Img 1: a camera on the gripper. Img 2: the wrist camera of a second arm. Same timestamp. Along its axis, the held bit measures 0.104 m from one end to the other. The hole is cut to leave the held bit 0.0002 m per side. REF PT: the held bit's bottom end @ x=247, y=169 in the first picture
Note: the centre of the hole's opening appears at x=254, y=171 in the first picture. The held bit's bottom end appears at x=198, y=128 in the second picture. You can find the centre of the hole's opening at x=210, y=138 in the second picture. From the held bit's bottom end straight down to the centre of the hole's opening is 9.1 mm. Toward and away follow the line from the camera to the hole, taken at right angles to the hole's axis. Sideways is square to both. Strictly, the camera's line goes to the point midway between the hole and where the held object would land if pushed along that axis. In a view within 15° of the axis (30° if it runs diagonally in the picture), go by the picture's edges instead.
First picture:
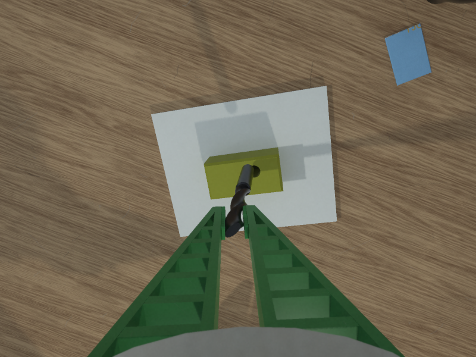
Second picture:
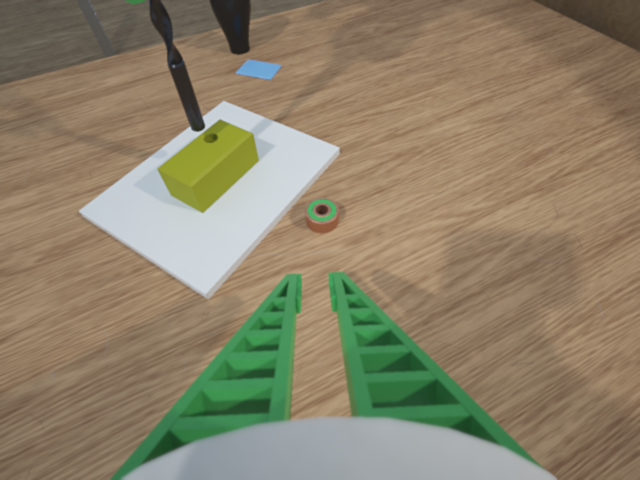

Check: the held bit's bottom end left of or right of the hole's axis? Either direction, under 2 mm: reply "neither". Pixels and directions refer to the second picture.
Left
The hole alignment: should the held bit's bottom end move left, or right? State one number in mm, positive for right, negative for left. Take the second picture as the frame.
6
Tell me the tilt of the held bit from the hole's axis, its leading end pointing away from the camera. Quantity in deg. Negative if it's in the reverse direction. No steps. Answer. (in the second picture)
0
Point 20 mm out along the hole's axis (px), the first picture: x=252, y=179
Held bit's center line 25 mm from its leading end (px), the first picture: x=245, y=179
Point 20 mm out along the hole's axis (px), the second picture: x=202, y=113
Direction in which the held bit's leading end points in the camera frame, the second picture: [0.03, 0.59, 0.81]
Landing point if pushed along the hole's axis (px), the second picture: x=202, y=139
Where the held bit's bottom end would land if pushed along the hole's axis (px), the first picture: x=248, y=166
